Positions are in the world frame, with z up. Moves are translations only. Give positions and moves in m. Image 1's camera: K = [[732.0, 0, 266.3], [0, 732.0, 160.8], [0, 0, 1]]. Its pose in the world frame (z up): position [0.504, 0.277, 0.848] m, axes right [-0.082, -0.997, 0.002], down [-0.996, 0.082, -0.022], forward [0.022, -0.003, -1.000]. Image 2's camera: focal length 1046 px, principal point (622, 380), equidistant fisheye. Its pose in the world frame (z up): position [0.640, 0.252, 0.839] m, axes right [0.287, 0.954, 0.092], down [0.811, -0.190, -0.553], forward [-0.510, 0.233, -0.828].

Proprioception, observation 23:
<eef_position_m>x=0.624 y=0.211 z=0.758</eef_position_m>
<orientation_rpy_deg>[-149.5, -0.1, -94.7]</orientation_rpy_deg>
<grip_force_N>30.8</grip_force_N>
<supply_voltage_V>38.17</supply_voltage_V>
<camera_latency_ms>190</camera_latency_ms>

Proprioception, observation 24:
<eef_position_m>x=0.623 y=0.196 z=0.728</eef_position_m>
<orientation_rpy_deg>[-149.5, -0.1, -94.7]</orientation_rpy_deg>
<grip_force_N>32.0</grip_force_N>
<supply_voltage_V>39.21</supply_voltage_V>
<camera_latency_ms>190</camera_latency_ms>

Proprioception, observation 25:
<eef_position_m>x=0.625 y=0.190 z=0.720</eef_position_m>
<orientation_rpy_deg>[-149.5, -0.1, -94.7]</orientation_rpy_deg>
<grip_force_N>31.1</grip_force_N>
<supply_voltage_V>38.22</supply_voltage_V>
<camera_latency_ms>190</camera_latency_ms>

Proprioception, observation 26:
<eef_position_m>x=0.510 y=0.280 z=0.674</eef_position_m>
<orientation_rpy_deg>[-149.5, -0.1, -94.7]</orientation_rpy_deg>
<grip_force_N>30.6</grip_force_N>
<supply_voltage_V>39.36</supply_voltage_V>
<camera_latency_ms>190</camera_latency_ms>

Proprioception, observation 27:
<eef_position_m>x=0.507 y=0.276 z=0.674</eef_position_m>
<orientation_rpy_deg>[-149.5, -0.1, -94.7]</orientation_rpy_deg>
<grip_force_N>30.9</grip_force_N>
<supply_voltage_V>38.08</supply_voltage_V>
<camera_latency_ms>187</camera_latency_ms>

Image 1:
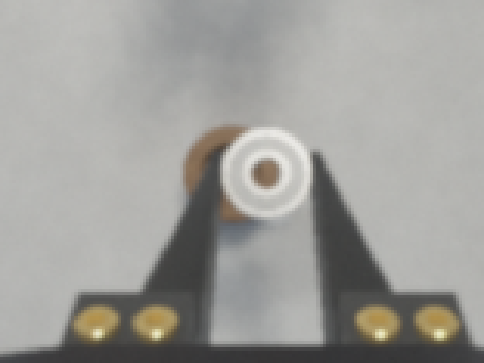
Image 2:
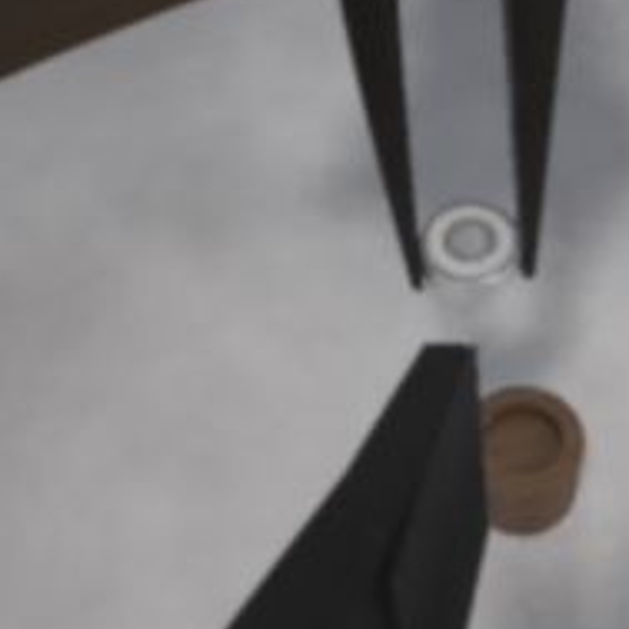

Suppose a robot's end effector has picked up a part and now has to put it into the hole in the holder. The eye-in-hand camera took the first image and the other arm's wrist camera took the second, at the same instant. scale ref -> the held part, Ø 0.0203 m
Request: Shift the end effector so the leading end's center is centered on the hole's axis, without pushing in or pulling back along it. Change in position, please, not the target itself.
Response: x=0.008 y=0.012 z=-0.001
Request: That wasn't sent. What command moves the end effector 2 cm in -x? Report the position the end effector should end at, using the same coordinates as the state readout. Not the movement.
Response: x=0.487 y=0.276 z=0.674
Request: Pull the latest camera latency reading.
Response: 187 ms
